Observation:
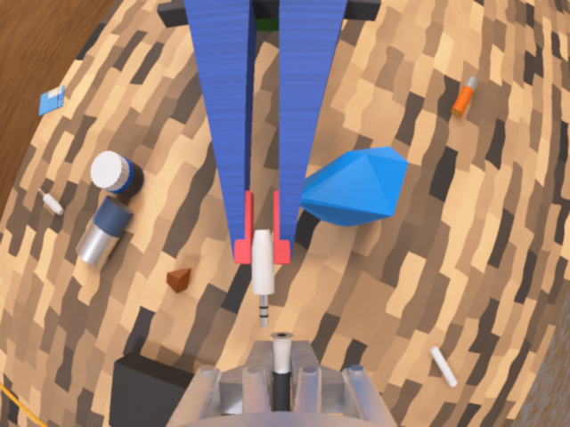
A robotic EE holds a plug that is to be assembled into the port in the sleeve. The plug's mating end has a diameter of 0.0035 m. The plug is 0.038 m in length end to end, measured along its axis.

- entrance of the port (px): [281, 335]
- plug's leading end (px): [264, 326]
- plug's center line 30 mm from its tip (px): [262, 251]
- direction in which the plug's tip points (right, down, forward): [0.01, 1.00, -0.03]
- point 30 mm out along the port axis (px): [282, 259]
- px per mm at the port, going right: 2.6
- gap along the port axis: 3 mm
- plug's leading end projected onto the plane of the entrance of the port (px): [264, 333]
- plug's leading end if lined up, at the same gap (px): [281, 327]

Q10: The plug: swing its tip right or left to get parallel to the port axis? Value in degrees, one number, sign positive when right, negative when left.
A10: -0.9

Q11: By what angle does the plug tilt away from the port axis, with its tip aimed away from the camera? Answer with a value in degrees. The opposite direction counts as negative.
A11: 2.6

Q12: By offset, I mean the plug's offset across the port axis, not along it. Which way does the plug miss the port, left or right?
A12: left

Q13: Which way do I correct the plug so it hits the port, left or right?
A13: right
